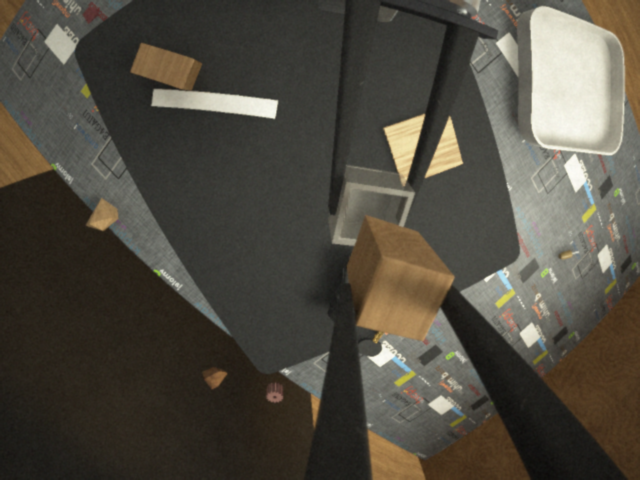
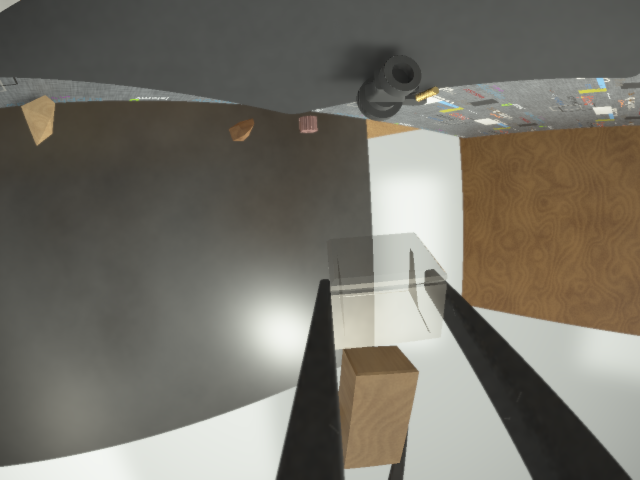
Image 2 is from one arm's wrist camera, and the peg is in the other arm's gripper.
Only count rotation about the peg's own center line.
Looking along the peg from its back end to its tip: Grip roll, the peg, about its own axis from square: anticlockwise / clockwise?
clockwise
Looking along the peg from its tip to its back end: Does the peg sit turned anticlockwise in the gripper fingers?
yes
